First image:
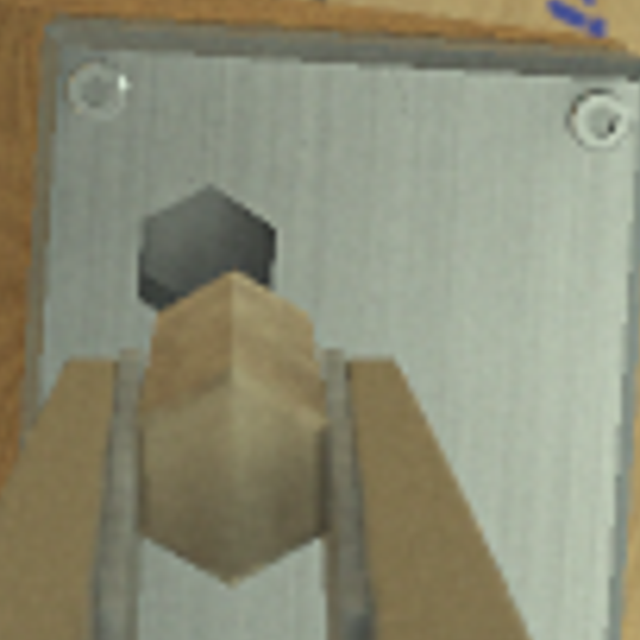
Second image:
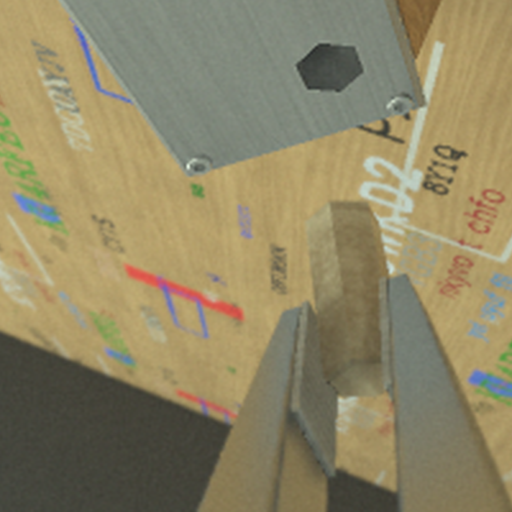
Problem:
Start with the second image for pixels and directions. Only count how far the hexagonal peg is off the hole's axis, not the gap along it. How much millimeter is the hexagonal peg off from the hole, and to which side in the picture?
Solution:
2.4 mm to the left
